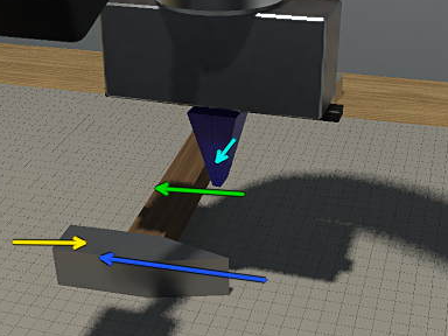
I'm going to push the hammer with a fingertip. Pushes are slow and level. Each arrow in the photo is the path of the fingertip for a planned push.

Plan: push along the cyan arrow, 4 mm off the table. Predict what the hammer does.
It slides along with almost no turn.
